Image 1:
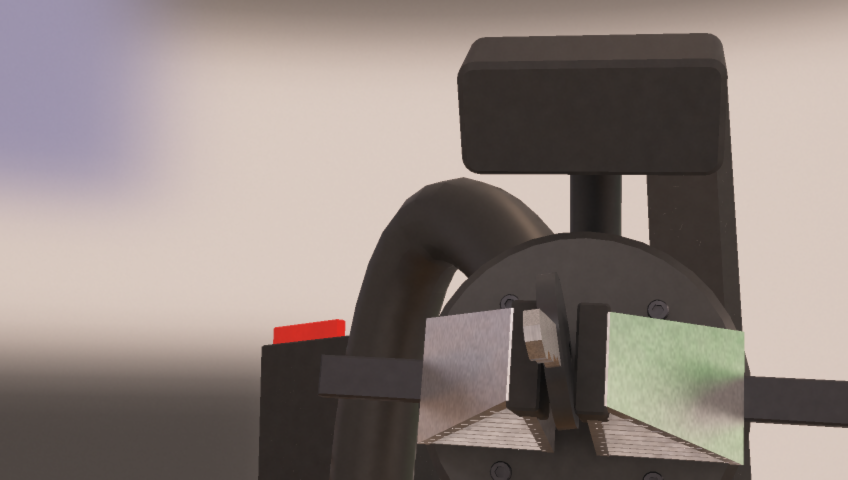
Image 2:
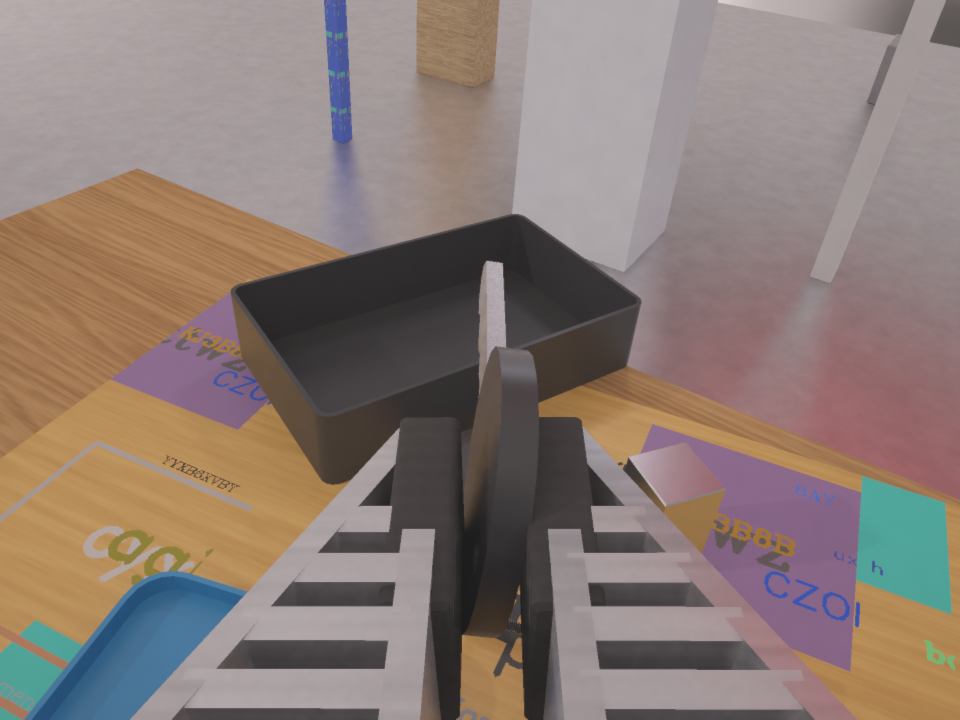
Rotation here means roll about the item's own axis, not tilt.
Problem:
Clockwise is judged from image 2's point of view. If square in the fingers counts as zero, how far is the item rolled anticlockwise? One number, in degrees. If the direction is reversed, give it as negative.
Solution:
-10

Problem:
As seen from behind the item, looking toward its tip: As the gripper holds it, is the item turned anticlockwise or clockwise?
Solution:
Clockwise

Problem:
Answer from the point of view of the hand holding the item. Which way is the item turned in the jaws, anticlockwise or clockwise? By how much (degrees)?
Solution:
10° clockwise

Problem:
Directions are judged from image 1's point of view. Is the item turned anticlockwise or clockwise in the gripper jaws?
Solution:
Anticlockwise
